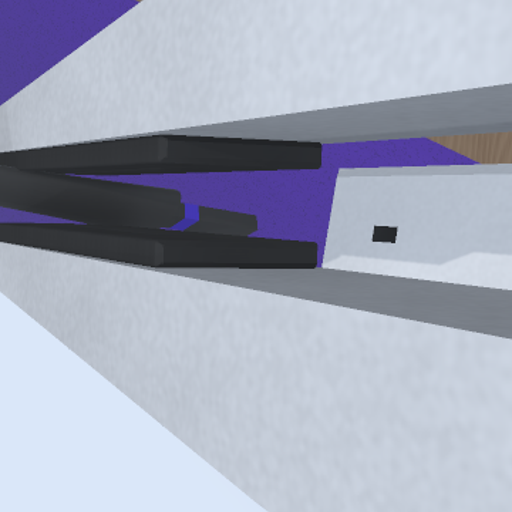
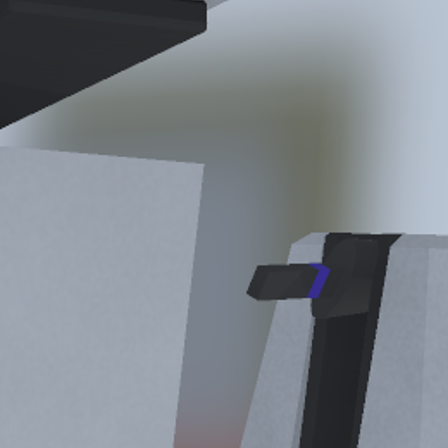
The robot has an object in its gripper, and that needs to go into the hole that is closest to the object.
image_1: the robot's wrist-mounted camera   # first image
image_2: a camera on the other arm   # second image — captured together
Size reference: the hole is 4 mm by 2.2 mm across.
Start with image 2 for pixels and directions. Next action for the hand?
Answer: Swing the object's tail end 3.4° toward the bottom of the picture, pivoting on its tip. Turn it 21.8° clockwise, as seen from its tail end. Move the object 2.6 mm further from the camera. Then push it straight in.

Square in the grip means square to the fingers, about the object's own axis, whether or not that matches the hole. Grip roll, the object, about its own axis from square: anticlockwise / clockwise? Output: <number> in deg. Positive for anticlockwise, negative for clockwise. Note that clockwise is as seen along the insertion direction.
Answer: 22.3
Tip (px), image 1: x=248, y=227
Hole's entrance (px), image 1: x=384, y=234
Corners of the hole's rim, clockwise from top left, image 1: x=374, y=225, x=397, y=226, x=395, y=243, x=371, y=241
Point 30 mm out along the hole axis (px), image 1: x=191, y=195
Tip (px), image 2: x=257, y=283
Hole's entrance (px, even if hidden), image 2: x=104, y=277
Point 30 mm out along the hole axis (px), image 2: x=291, y=283
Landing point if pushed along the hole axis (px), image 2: x=121, y=279
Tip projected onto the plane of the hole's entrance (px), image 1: x=381, y=253
